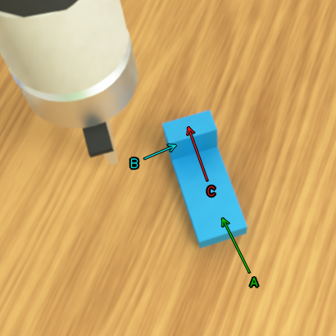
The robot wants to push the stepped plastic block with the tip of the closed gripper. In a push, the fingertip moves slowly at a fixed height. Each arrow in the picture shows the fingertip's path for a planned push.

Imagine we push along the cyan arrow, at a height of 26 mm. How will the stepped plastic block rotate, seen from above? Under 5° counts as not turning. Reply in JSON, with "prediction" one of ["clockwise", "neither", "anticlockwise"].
{"prediction": "clockwise"}
